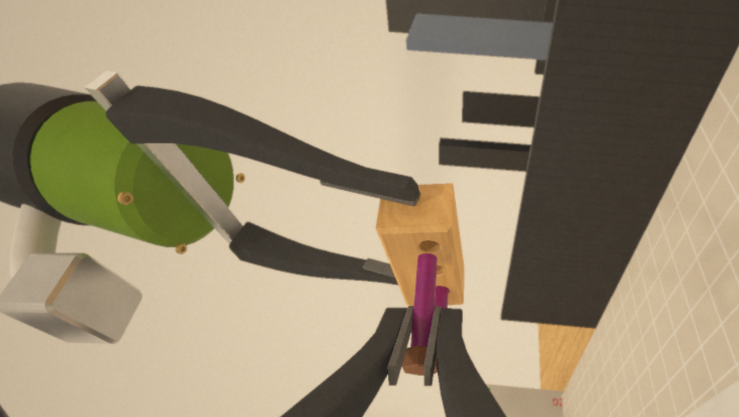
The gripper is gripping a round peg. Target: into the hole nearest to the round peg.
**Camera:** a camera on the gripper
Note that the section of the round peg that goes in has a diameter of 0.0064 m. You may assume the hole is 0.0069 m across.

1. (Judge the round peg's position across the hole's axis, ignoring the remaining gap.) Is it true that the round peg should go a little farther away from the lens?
No
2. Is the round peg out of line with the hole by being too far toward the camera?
No
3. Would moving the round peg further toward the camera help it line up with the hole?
Yes
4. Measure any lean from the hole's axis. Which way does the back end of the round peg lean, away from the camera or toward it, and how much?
Away from the camera, 3 degrees.
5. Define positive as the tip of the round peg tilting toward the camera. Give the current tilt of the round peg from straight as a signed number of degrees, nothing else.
3
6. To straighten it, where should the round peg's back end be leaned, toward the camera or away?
It should be leaned toward the camera.
